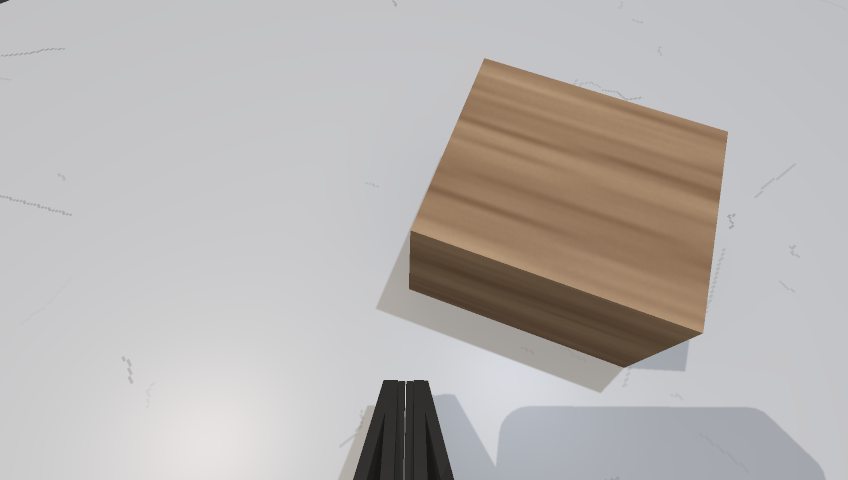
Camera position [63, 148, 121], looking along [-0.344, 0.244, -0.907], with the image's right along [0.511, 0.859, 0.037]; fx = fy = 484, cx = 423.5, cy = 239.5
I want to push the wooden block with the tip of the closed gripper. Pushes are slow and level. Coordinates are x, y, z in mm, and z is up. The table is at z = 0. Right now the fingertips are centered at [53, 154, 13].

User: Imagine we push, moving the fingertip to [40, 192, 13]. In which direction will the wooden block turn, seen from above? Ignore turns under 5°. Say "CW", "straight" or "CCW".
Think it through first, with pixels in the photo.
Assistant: The push goes from [405, 404] to [511, 269].
In the photo, it goes mostly up.
The center of mass is at [555, 216]. Projected to the push's height, it's at [550, 224].
The push's line passes through the center of mass.
Pushing up, through the center of mass, slides it with almost no turn.
Answer: straight

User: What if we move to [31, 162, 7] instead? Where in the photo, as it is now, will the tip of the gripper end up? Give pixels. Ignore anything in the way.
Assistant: [387, 308]

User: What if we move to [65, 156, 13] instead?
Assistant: [440, 454]

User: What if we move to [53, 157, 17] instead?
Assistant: [417, 394]

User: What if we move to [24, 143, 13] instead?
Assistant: [298, 313]
